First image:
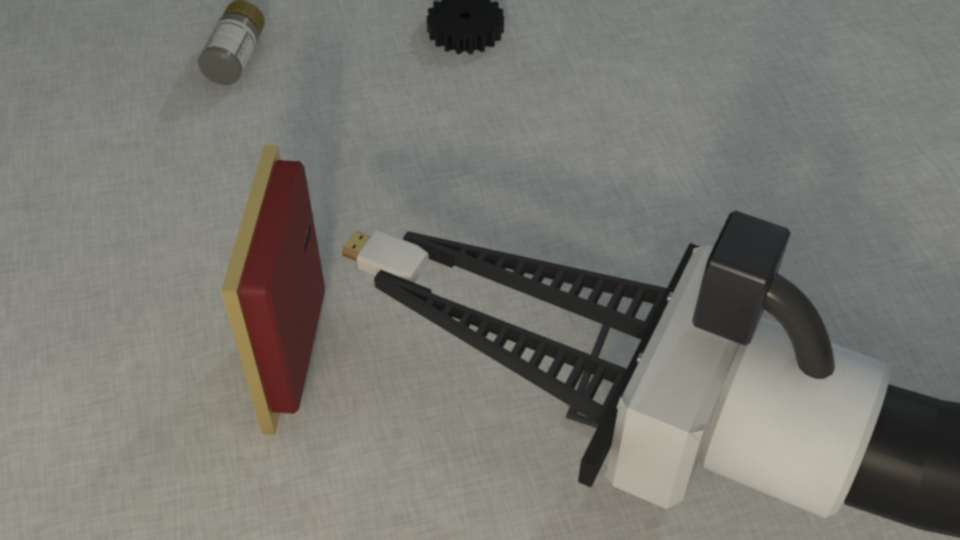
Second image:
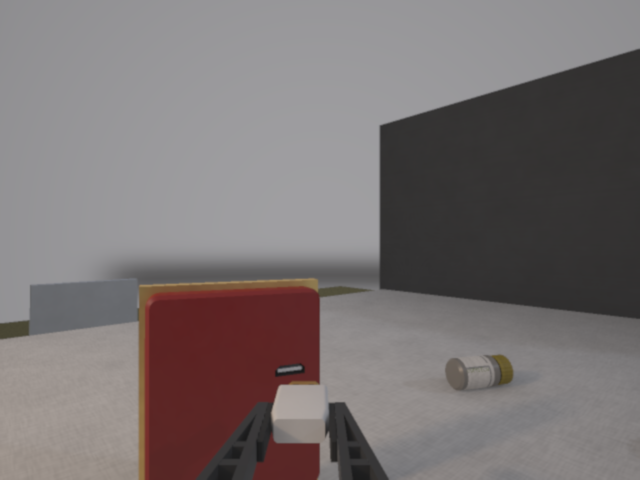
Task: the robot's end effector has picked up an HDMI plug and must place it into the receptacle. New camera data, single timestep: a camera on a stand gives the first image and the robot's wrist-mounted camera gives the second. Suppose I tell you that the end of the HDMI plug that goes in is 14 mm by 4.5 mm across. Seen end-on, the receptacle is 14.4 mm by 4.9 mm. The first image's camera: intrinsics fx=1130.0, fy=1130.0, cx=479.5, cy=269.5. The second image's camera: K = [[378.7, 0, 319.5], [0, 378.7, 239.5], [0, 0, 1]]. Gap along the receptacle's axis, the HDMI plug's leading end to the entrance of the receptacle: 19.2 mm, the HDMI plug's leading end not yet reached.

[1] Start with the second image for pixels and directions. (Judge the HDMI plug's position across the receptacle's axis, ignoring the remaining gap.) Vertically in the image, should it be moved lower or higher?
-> Higher
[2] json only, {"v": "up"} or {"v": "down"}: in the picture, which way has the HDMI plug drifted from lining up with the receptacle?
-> {"v": "down"}
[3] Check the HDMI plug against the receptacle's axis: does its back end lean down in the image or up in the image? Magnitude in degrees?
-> 0°
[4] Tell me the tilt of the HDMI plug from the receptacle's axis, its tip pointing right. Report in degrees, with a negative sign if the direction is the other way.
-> 22
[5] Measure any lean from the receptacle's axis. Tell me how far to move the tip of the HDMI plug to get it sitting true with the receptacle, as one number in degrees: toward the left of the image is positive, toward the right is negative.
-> 22°
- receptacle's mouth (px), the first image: (307, 237)
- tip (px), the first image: (349, 242)
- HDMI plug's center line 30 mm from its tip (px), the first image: (407, 264)
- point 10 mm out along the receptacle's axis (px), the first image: (329, 239)
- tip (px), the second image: (304, 386)
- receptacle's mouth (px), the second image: (290, 369)
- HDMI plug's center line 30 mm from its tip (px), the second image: (300, 421)
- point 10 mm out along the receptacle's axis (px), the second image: (297, 376)
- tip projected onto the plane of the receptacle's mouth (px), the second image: (290, 372)
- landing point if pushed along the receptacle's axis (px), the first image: (307, 239)
